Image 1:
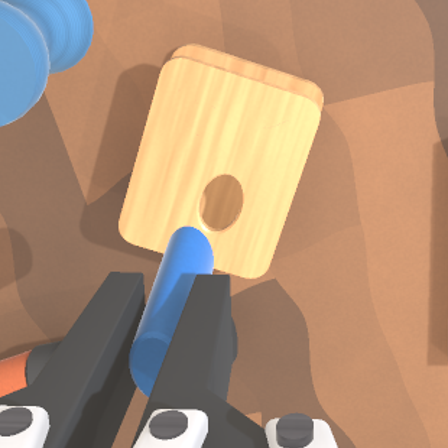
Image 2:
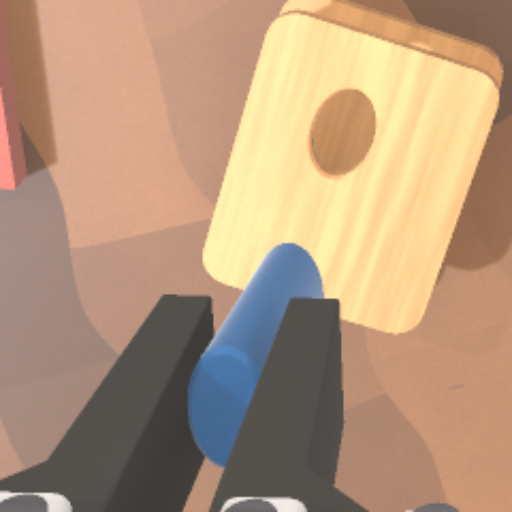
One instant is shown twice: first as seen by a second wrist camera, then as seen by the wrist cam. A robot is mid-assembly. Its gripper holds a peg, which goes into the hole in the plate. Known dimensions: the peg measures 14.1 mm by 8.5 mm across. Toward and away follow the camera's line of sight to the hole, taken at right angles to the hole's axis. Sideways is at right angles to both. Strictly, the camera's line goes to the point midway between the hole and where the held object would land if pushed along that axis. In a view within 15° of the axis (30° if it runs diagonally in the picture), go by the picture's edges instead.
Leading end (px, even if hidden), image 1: (190,256)
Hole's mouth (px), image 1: (219,204)
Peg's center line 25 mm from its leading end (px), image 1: (161,353)
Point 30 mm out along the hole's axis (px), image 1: (190,277)
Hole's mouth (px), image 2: (343,134)
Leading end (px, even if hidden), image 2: (290,293)
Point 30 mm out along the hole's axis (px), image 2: (303,233)
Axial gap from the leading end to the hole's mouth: 33.5 mm
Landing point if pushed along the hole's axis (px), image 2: (337,174)
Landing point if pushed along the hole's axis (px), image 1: (223,177)
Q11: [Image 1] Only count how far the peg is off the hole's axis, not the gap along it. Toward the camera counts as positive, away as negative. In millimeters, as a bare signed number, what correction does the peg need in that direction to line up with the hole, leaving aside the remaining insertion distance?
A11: -6.5
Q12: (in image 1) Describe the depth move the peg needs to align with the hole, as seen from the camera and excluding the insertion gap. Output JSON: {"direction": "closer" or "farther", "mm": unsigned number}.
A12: {"direction": "farther", "mm": 6.5}
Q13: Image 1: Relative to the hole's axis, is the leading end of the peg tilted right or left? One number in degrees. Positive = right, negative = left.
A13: -3.6
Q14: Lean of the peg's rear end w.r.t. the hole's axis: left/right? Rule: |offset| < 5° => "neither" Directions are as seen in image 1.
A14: neither
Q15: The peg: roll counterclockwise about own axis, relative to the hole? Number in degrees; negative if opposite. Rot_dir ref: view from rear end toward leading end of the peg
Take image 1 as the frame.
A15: 17.7
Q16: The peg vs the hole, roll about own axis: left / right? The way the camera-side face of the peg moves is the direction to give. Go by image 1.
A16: Left
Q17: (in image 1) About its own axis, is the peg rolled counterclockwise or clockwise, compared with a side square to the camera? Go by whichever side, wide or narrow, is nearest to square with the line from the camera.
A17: Counterclockwise
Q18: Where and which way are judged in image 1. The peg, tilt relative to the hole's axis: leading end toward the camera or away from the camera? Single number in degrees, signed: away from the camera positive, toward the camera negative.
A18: -5.6
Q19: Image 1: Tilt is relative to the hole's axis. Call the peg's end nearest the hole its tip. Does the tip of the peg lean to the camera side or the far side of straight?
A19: It leans to the camera side, by 5.6°.
